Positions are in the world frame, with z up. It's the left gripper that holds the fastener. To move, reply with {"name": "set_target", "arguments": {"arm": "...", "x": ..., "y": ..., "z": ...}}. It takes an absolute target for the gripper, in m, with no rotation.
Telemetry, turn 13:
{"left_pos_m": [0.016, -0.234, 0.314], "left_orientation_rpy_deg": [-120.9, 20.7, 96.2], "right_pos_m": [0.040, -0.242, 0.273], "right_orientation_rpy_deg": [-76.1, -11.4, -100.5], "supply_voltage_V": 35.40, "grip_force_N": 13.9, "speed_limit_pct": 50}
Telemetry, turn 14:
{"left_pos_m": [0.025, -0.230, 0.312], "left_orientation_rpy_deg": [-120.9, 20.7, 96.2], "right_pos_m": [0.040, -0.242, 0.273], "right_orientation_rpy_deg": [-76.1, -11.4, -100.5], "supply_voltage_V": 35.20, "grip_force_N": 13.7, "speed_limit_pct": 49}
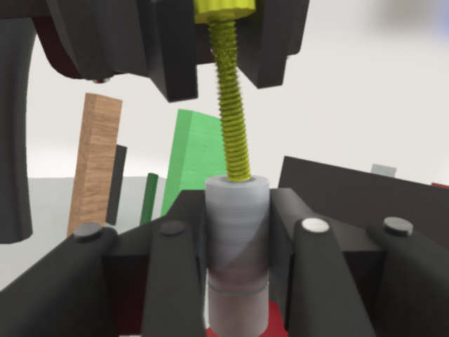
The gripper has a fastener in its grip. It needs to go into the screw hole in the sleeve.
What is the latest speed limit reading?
49%
